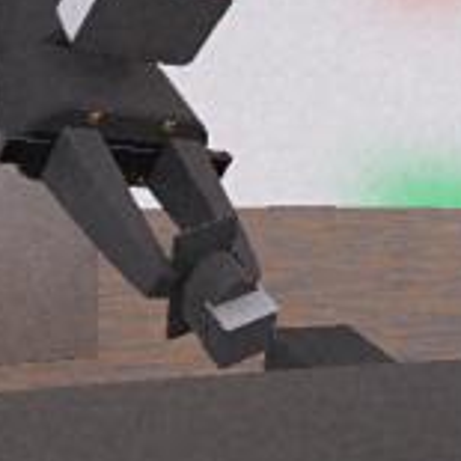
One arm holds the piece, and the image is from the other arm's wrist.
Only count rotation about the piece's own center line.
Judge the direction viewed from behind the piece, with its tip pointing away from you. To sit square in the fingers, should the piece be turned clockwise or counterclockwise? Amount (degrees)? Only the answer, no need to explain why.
counterclockwise, 23 deg
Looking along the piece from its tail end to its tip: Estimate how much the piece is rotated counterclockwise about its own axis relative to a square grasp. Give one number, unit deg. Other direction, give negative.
-23
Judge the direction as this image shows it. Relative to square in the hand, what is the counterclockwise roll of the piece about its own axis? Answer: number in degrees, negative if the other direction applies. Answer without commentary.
23
